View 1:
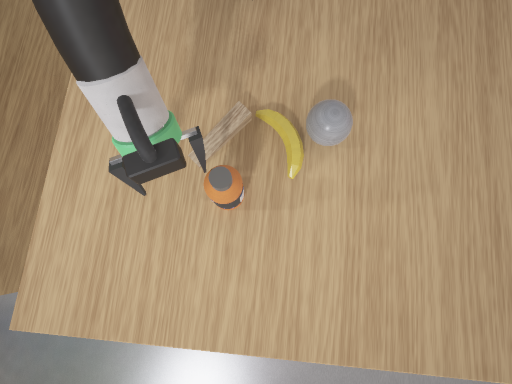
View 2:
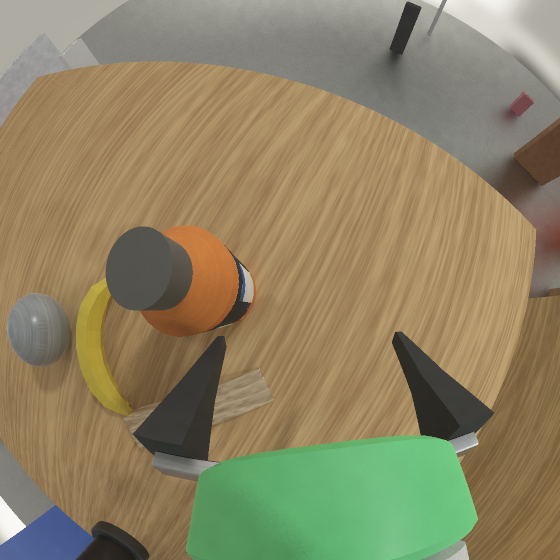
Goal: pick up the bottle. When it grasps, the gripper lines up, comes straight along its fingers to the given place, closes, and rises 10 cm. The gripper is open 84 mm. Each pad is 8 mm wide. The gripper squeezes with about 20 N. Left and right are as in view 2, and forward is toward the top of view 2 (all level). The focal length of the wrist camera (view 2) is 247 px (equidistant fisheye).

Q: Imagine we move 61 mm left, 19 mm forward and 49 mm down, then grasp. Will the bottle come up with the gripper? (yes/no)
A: yes
